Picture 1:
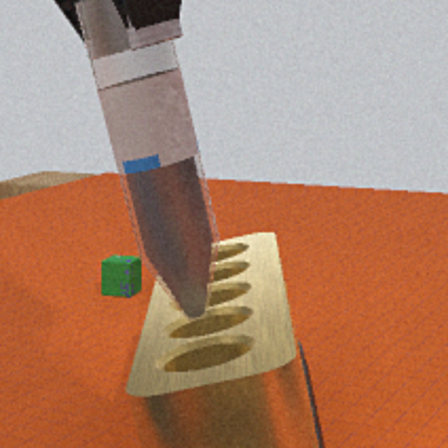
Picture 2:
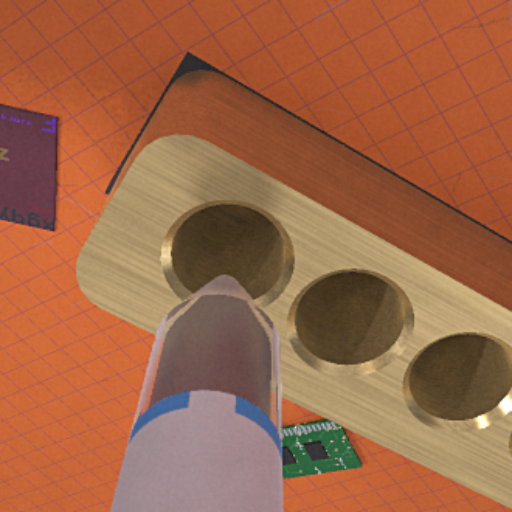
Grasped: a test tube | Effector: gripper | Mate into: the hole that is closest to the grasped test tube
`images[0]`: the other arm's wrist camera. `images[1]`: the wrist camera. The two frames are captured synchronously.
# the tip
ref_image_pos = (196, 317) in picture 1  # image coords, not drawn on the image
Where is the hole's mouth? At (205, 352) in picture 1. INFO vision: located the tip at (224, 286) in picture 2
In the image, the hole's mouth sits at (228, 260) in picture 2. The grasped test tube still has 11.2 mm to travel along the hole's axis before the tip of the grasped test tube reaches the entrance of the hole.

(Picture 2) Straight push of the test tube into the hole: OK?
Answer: Yes. It's lined up and straight, so slide it straight in.
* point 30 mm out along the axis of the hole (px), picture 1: (181, 257)
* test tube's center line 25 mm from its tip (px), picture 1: (176, 236)
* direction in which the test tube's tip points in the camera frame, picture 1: [0.25, 0.92, 0.29]
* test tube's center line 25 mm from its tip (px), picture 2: (216, 361)
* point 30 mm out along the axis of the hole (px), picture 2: (218, 340)
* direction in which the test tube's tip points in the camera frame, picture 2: [-0.03, -0.35, 0.94]
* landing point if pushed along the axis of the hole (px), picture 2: (228, 260)
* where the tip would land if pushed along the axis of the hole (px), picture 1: (205, 352)
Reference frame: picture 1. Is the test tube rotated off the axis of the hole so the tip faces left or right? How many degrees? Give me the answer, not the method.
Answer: 0 degrees
